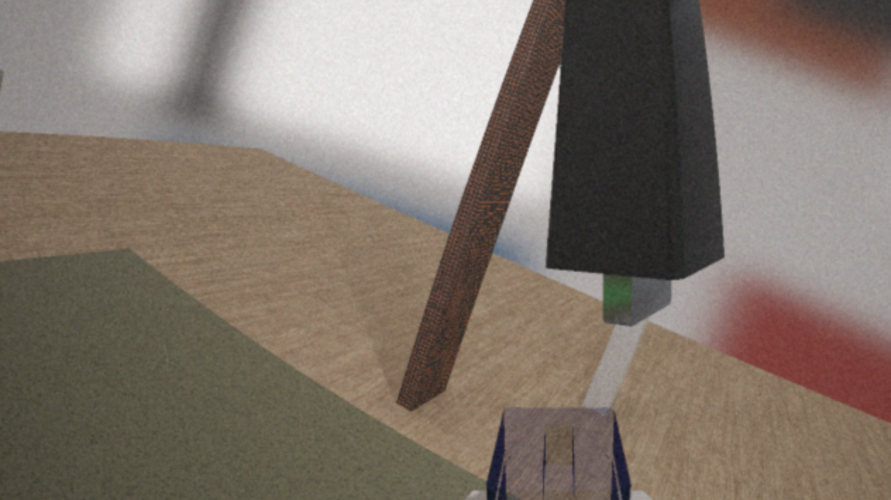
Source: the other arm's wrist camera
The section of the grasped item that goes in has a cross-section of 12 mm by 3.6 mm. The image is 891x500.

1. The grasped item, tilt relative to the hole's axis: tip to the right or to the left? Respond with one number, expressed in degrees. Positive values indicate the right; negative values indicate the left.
+1

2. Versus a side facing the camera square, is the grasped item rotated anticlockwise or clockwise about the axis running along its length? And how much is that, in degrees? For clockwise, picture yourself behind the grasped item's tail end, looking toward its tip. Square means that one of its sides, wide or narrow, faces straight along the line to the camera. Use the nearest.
clockwise, 24°

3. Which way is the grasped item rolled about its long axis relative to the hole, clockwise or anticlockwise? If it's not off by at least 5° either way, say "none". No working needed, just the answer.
clockwise

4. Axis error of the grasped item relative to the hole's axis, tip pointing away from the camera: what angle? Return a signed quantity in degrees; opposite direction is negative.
+1

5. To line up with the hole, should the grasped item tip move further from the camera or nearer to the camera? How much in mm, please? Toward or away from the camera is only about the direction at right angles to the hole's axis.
further, 1.6 mm

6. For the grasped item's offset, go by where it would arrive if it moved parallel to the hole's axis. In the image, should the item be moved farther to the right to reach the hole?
No

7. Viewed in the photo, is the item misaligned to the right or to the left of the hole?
Right

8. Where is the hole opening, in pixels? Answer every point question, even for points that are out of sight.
x=558, y=443

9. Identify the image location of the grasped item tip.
x=639, y=313

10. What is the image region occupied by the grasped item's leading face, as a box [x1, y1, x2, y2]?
[604, 301, 669, 326]

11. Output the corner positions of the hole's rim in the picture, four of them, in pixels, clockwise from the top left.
x=545, y=424, x=572, y=424, x=574, y=464, x=542, y=464

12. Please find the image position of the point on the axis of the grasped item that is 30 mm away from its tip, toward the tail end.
x=637, y=57

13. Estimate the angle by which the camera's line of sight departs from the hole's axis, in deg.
64°

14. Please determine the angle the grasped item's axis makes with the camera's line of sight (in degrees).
76°

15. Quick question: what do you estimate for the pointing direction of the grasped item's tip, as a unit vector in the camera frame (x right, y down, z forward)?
[0.02, 0.99, 0.14]

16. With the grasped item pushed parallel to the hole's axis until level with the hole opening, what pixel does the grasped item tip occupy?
x=633, y=449
